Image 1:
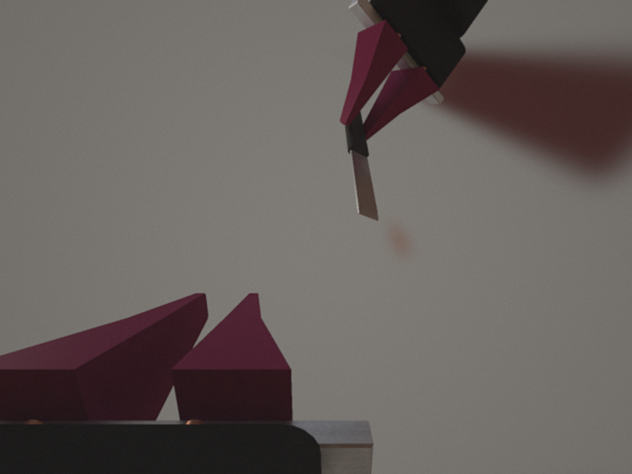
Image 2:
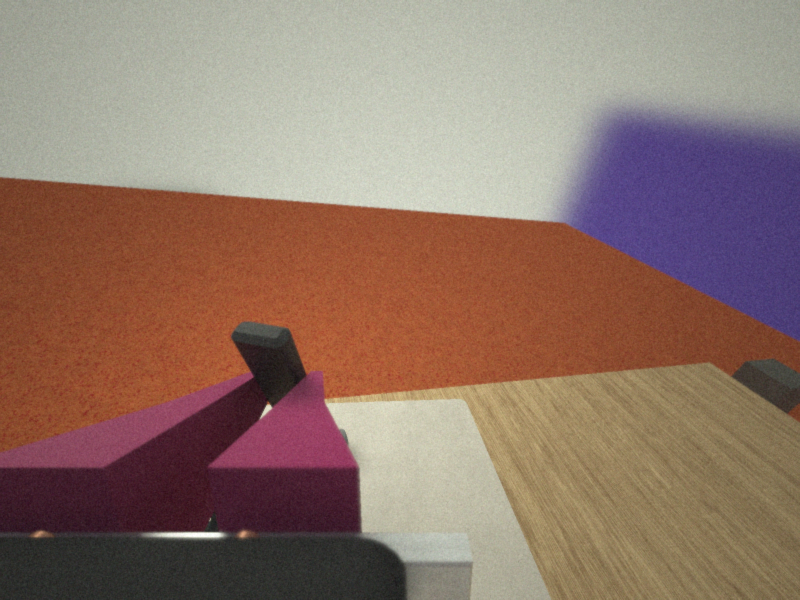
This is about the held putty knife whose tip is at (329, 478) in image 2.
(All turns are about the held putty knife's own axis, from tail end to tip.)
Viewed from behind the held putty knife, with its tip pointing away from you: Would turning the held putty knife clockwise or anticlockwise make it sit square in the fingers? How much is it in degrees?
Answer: 12 degrees anticlockwise

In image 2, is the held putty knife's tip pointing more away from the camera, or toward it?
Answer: away

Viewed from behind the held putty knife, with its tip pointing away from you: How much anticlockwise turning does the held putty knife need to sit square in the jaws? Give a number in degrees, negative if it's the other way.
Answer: 12

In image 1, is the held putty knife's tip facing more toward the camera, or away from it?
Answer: toward
